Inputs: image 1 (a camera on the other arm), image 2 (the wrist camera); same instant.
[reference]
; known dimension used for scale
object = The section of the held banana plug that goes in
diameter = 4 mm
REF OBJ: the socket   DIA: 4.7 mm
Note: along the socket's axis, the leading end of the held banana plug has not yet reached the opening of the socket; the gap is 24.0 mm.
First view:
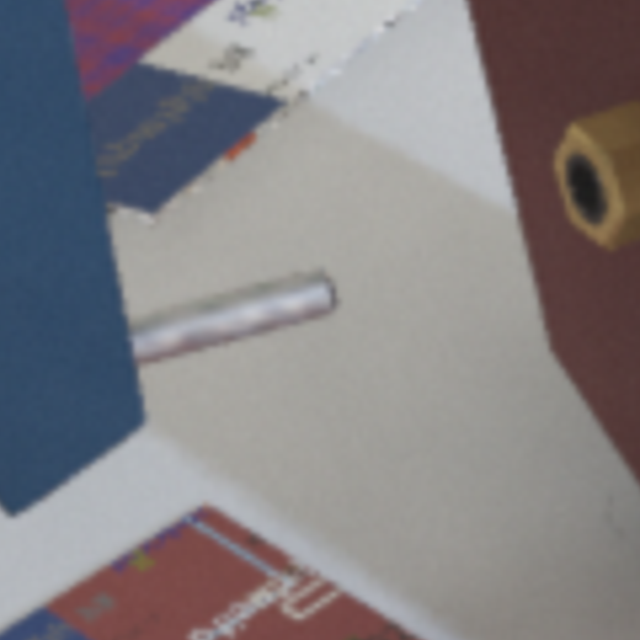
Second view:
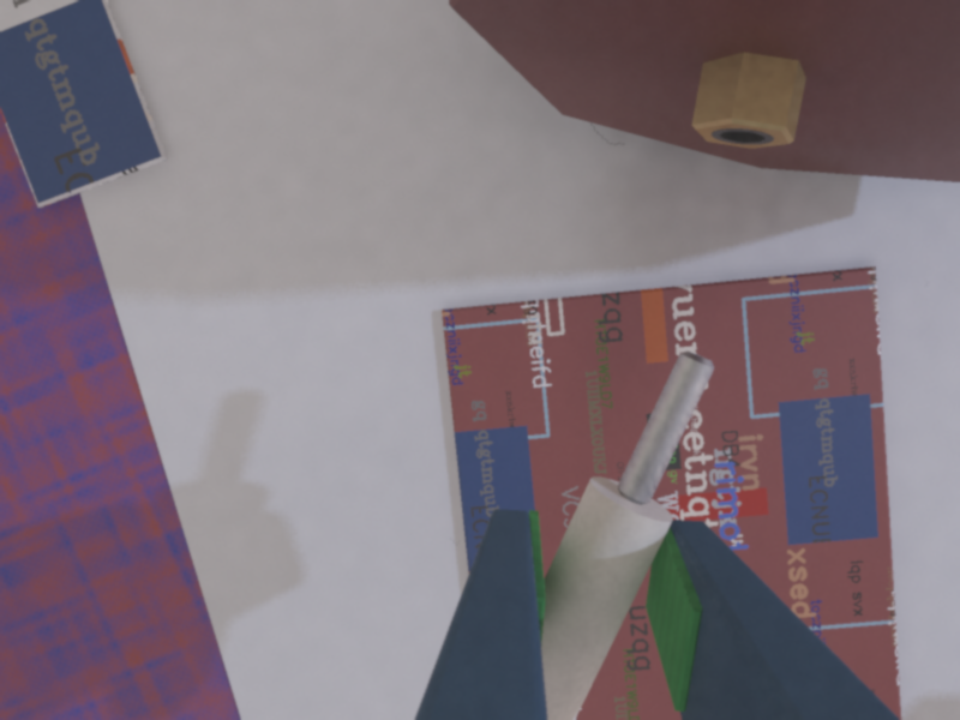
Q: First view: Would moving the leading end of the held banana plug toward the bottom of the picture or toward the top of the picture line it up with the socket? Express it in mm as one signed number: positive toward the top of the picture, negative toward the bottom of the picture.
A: 0.5
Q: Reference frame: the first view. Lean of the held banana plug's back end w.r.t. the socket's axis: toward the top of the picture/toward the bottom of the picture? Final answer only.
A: up
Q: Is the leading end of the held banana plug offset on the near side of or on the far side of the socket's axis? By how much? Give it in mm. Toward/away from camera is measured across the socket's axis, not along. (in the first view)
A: 0.4 mm to the far side
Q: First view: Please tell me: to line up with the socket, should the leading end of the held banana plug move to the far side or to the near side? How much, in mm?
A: 0.4 mm to the near side
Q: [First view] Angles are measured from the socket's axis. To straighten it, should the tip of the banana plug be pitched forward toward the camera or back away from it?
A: The tip should be pitched back away from the camera.
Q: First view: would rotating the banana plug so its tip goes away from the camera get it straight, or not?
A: yes
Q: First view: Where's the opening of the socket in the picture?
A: (585, 188)
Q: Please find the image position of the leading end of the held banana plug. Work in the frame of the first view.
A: (332, 288)
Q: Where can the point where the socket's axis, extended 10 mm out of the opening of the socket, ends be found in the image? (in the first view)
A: (482, 226)
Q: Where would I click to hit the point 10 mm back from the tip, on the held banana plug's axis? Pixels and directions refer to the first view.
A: (212, 320)
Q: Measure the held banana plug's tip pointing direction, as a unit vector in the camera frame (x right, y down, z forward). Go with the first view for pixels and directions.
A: [0.96, -0.27, 0.10]
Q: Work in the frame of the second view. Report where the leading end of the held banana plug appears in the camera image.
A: (699, 355)
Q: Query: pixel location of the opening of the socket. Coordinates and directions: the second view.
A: (742, 136)
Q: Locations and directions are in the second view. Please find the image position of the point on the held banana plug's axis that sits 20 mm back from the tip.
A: (623, 513)
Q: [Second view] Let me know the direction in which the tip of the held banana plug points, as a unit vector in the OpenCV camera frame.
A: [0.39, -0.91, -0.15]
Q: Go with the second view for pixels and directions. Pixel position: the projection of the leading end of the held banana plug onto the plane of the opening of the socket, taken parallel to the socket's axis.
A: (740, 137)
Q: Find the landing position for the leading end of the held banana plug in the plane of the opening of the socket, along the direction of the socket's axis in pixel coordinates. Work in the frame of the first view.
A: (585, 195)
